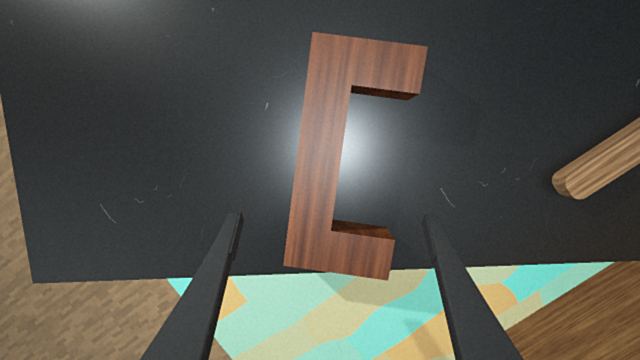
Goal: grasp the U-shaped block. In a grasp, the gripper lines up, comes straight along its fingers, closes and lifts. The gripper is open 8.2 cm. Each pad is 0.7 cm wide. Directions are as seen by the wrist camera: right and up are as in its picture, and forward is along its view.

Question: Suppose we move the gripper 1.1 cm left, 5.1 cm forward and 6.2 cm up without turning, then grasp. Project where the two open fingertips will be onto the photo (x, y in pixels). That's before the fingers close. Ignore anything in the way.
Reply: (244, 106) and (377, 106)

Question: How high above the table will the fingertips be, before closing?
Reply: 1.2 cm

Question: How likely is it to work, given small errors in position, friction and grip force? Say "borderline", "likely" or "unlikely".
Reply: likely

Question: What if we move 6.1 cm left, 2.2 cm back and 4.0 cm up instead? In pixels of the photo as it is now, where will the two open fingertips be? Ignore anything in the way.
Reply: (72, 120) and (282, 120)

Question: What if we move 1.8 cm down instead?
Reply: (242, 254) and (423, 257)
